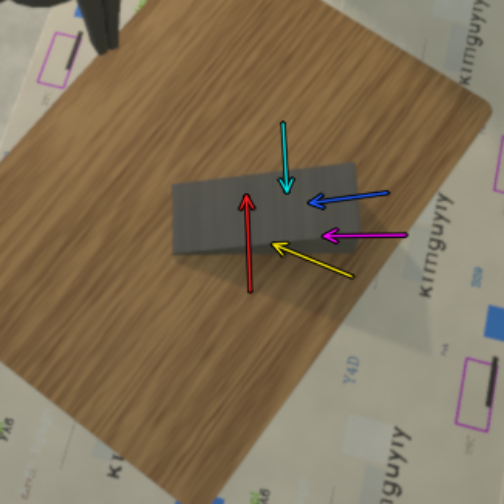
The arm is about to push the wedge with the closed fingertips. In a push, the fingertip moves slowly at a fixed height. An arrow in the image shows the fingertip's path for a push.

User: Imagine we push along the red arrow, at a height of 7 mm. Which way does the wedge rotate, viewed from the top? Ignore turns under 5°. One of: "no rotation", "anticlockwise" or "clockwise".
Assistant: clockwise
